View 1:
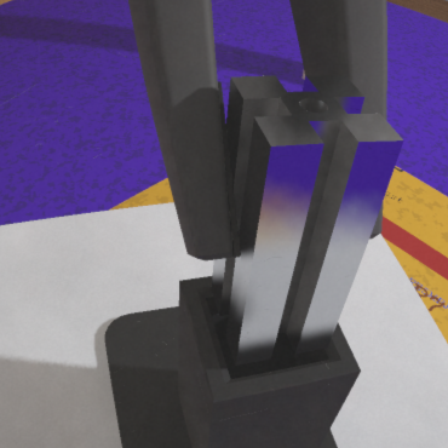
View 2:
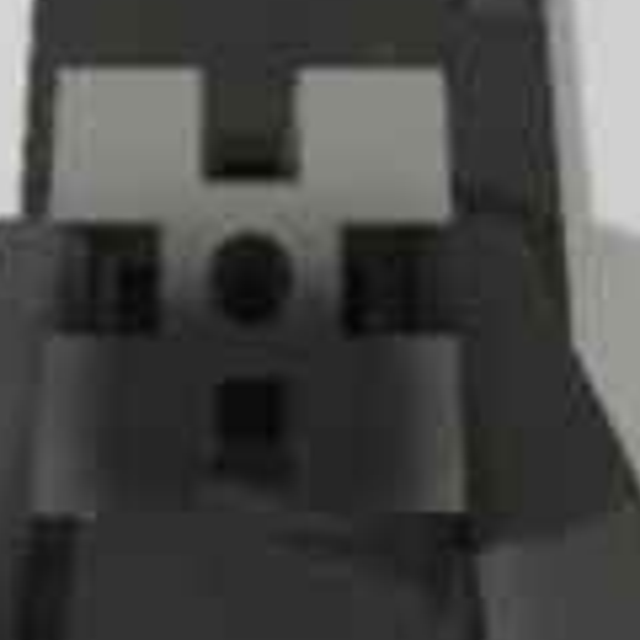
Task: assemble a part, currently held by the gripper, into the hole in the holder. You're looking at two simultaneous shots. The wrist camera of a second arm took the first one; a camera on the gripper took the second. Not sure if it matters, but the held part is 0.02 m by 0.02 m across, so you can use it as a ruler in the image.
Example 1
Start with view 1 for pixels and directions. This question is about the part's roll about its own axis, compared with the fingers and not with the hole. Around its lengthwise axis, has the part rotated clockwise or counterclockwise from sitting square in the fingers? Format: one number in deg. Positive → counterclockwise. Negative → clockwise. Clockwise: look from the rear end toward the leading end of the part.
0
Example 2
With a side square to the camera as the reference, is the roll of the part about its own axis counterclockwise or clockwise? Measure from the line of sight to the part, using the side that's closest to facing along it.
Counterclockwise
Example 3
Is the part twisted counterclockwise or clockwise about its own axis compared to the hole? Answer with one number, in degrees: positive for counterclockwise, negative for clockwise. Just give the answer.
0
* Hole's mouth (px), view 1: (266,323)
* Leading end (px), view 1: (268,318)
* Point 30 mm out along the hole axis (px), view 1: (289,218)
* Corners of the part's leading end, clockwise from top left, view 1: (211,290), (295,277), (327,347), (235,365)
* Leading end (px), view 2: (250,301)
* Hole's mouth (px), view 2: (250,301)
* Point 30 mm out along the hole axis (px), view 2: (250,290)
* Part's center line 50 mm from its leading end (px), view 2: (250,278)
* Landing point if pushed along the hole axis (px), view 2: (250,301)
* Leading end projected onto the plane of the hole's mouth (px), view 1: (266,323)
